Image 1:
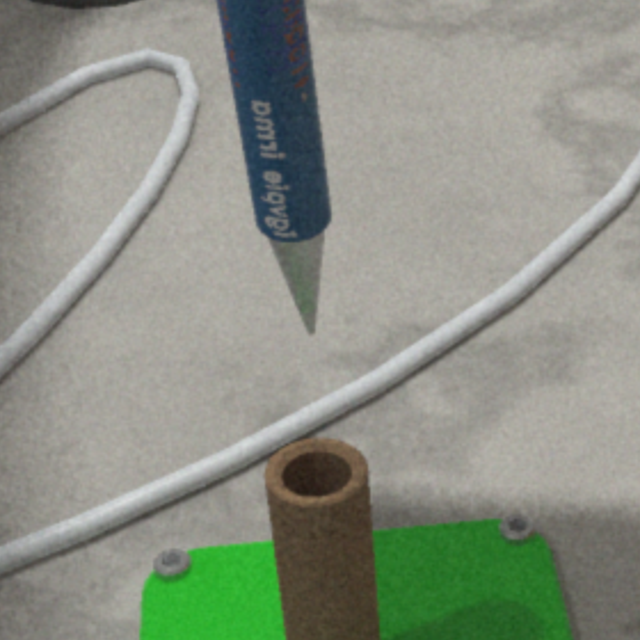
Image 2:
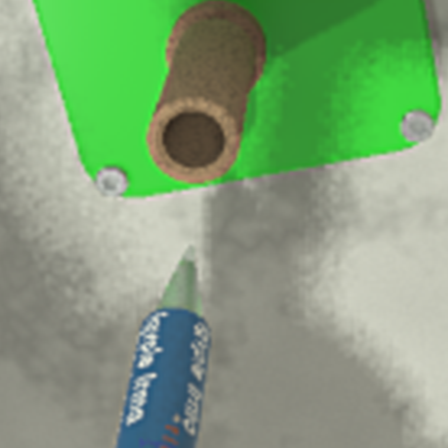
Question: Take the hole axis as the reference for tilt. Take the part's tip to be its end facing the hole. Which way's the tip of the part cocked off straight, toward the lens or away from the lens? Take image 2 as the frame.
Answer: Toward
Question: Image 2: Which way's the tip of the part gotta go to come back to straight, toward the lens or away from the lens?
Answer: Away
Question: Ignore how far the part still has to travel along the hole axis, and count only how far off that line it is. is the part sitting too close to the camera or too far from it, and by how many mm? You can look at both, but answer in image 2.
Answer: too far from the camera, 4.0 mm
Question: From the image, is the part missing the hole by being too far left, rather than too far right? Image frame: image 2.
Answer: No
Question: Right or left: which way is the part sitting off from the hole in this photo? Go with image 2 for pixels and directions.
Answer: right
